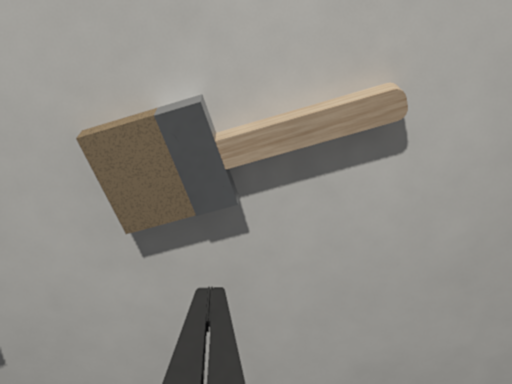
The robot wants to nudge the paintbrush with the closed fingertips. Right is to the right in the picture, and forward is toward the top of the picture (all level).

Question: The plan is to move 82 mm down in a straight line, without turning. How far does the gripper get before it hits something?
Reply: All the way
